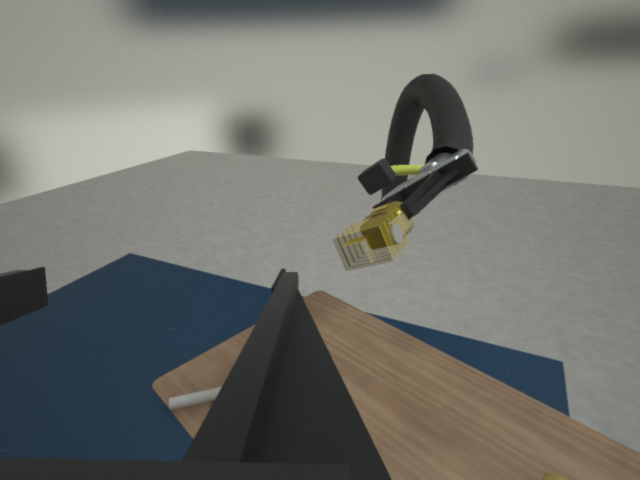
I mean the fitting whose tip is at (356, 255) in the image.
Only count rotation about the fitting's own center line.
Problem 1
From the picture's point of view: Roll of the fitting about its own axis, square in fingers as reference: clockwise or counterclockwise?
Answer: clockwise
